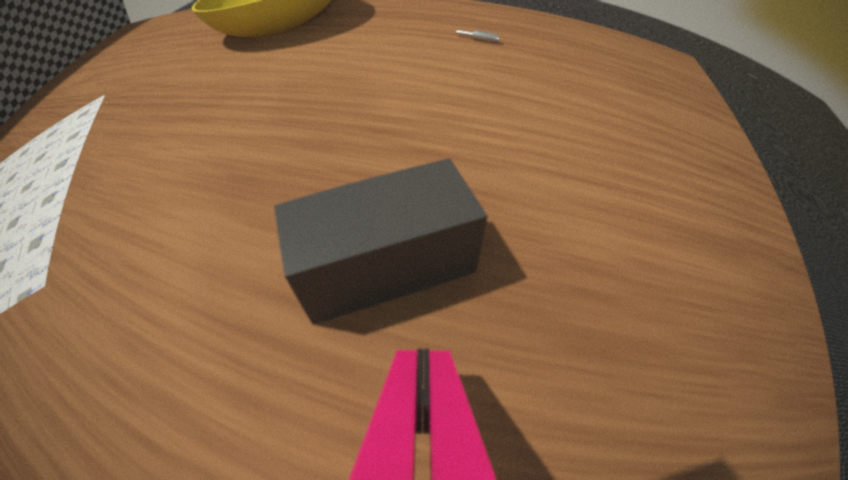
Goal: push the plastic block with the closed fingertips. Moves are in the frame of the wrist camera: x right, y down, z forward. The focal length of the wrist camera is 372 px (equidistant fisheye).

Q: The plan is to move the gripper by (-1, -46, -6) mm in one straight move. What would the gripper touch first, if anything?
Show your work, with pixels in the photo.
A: Path of the gripper's tip: (423, 362) to (420, 226)
Height above the table: 17 mm to 50 mm
Nothing is in the way.
Answer: Nothing

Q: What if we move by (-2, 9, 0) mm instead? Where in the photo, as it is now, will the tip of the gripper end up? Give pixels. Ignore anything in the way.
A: (417, 386)
